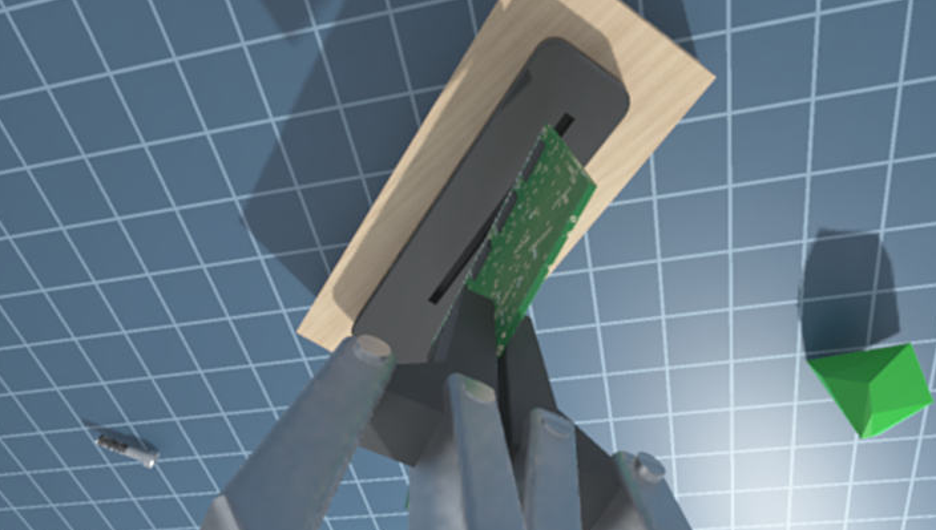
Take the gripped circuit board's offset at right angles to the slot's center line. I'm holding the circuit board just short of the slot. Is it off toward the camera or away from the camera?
It's off away from the camera.
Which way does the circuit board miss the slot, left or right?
left
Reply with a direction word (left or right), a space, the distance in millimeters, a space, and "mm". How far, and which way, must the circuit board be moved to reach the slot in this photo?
right 0.8 mm
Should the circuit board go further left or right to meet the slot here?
right
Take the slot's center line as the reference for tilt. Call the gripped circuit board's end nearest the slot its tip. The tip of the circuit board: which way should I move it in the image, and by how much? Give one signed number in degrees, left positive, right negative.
-4°
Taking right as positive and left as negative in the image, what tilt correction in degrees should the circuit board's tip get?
4°
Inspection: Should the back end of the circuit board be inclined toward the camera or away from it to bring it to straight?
The back end should be inclined 9° away from the camera.
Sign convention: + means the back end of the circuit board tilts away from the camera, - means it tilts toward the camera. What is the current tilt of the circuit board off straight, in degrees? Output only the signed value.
-9
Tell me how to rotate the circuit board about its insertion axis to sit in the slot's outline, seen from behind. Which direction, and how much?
Clockwise, 7 degrees
